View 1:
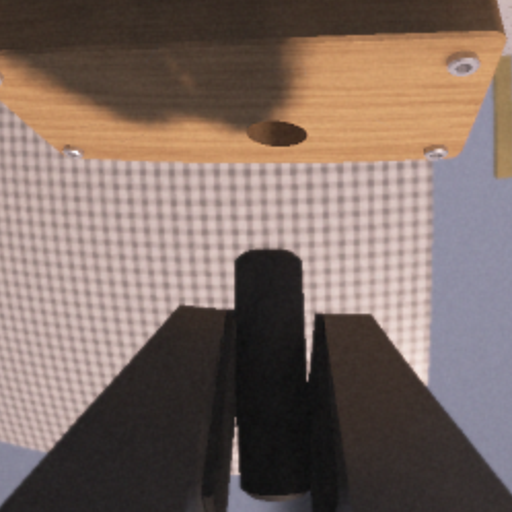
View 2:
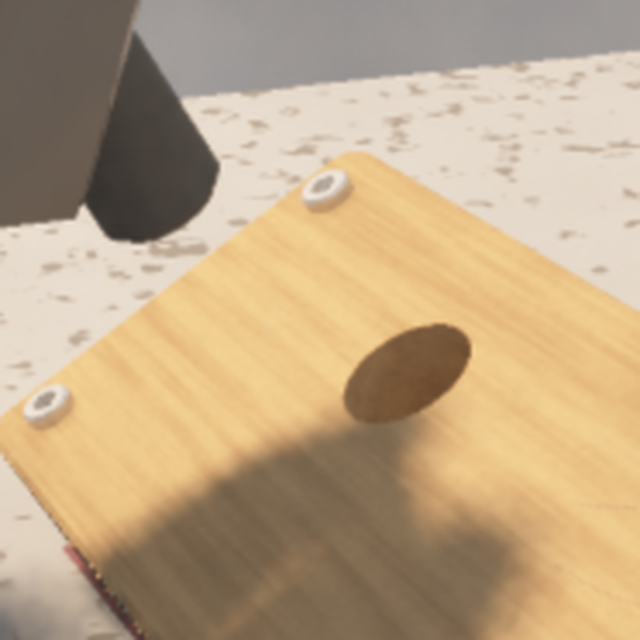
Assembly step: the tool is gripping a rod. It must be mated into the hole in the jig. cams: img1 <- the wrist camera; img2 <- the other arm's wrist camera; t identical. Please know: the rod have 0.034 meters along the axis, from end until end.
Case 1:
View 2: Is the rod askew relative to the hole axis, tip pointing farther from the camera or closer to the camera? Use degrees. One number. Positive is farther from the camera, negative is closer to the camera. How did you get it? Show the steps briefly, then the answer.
If it were straight, the rod would be seen about 63° from end-on
It's seen about 67° from end-on
Its rear end leans 67 - 63 = 4° farther from the camera, so its tip points closer to the camera
Answer: -4
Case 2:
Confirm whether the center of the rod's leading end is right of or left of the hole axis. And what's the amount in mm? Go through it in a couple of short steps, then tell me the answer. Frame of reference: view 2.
Tip at [170, 211], hole at [406, 372]
Gap along the axis ≈ 21.8 mm
Pushed straight in, it lands at [316, 432]
Its miss has a component of 107.7 px left
Scale that way ≈ 13.74 px/mm
Offset = 107.7 / 13.74 = 7.8 mm
Answer: Left, 7.8 mm
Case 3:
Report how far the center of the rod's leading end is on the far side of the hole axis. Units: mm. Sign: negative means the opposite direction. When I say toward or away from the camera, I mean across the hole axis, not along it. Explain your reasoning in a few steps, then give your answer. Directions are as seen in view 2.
View 2: tip at [170, 211], hole at [406, 372]
View 1: tip at [268, 253], hole at [276, 134]
Let g be the gap along the axis, d the offset away from view 2's camera, and s the offset to the right in view 2
s ≈ -7.8 mm
In view 2 it looks 17.8 mm out along the axis: 0.83 g + 0.55 d + 0.02 s = 17.8
In view 1 it looks -0.3 mm across the axis (right is positive): 1.0 d = -0.3
Solving: g = 21.8 mm, d = -0.3 mm
Answer: -0.3
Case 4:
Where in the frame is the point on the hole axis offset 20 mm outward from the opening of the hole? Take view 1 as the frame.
[270, 251]
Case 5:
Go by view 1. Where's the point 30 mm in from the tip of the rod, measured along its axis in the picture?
[275, 467]
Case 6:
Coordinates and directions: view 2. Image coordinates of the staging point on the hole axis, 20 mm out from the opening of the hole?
[277, 166]
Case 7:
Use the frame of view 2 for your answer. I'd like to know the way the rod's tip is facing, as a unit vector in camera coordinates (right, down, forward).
[0.53, 0.74, 0.42]
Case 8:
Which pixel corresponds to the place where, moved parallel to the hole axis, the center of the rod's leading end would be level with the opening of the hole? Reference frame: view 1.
[275, 113]
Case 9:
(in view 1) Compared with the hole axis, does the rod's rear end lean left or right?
Right
